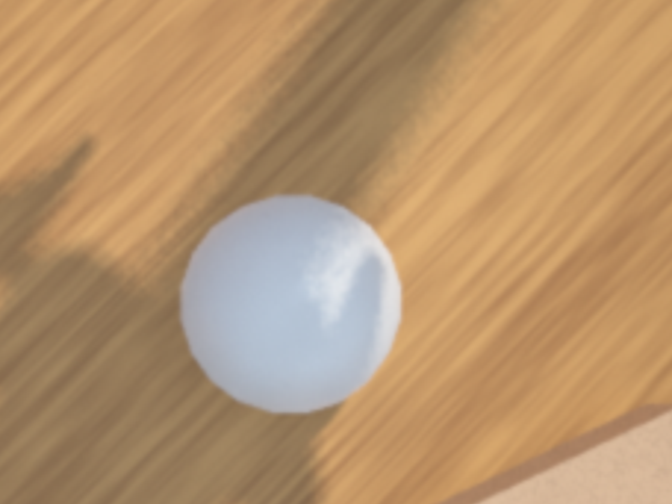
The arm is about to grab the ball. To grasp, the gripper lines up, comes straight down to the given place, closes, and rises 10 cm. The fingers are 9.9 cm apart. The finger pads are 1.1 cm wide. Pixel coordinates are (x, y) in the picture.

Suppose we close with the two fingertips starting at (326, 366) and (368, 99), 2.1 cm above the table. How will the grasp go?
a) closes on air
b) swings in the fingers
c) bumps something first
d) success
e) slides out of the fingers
c
